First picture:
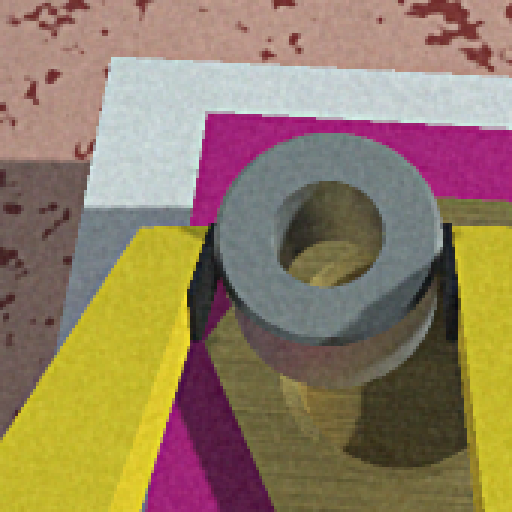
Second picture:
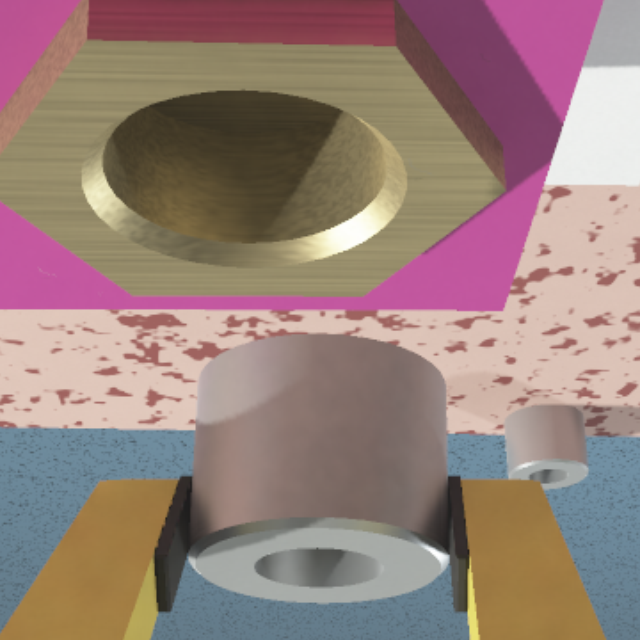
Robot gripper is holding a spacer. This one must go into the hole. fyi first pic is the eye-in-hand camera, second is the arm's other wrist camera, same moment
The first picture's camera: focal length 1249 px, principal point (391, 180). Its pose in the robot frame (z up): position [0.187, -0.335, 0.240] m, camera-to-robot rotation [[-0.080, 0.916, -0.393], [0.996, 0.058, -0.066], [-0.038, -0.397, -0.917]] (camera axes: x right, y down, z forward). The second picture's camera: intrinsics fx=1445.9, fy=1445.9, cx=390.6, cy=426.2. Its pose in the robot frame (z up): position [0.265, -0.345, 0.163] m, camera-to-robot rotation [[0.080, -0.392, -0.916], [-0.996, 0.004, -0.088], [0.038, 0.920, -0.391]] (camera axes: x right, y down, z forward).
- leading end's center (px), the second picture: (322, 389)
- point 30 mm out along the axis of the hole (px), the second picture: (245, 478)
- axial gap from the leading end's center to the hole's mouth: 0.0206 m
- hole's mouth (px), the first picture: (402, 355)
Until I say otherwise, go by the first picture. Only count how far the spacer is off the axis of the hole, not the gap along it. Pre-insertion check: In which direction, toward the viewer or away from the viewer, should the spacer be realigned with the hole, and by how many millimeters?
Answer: Toward the viewer, 3.4 mm
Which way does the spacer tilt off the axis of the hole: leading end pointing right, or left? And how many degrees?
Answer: left, 2°
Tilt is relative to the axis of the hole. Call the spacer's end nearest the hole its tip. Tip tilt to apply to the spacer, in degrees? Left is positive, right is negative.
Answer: -2°
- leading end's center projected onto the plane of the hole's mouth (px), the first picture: (347, 339)
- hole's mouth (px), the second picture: (246, 187)
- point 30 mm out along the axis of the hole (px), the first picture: (393, 278)
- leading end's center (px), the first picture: (334, 287)
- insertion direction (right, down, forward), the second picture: [-0.04, -0.92, 0.39]
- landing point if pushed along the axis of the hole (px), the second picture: (318, 198)
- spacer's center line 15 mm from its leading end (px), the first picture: (328, 241)
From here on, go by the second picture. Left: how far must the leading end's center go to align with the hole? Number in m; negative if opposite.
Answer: 0.0070
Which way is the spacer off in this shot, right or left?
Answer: It's off to the right.
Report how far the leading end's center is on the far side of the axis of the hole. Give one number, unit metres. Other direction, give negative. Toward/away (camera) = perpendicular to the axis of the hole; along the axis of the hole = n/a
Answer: 0.0018
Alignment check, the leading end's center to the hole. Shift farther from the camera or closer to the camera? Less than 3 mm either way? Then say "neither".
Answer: neither
